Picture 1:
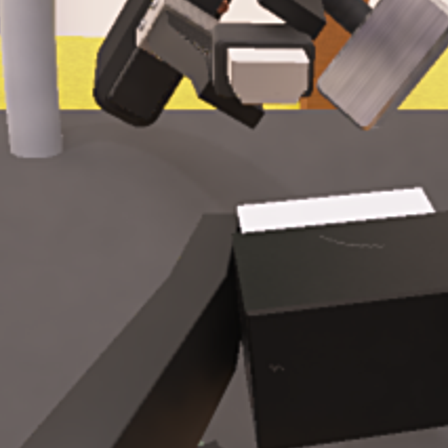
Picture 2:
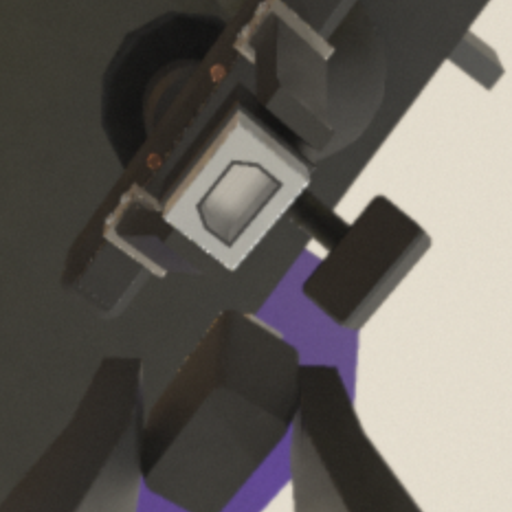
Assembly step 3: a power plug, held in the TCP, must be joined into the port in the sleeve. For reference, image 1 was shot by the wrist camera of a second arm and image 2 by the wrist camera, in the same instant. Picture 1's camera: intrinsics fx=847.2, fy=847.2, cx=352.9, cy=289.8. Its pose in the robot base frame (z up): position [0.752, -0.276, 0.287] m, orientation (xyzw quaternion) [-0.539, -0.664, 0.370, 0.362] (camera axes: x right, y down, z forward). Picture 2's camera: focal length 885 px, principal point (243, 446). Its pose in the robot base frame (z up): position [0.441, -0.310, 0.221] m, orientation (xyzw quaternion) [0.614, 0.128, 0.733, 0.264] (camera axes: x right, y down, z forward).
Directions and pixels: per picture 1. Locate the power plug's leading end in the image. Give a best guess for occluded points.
(270, 83)
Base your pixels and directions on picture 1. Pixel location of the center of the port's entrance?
(331, 253)
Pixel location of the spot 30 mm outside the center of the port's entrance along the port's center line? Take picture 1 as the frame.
(300, 165)
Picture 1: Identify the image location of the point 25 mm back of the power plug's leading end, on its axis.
(257, 48)
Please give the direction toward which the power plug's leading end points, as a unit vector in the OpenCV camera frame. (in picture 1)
[0.20, 0.53, -0.82]
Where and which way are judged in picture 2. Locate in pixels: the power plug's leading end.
(225, 357)
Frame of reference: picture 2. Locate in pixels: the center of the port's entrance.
(235, 200)
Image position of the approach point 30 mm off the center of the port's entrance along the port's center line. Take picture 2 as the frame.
(232, 253)
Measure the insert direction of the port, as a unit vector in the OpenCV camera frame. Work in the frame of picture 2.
[0.01, -0.57, 0.82]
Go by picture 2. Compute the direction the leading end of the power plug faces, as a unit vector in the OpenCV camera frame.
[0.04, -0.55, 0.84]
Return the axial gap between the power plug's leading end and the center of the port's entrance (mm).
69.7 mm
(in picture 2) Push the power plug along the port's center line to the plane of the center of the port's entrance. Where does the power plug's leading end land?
(234, 202)
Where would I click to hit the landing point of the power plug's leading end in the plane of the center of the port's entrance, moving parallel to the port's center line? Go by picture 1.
(328, 253)
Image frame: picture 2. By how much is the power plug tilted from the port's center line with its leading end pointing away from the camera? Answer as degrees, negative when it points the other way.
1
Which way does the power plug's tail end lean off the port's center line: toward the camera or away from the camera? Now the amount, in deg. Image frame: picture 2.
toward, 1°
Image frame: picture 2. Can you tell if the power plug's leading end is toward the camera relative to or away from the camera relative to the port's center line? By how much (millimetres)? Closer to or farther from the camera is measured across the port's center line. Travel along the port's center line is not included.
away, 0.5 mm
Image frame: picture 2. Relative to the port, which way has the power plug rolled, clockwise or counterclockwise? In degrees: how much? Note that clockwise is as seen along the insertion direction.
counterclockwise, 5°
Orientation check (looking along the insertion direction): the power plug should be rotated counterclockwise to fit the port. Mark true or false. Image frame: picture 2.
False
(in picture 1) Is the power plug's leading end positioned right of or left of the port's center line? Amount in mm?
left, 0.4 mm
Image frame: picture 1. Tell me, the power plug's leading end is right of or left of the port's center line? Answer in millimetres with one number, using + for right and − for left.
-0.4
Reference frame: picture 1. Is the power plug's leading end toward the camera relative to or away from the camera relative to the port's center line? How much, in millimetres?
toward, 0.3 mm
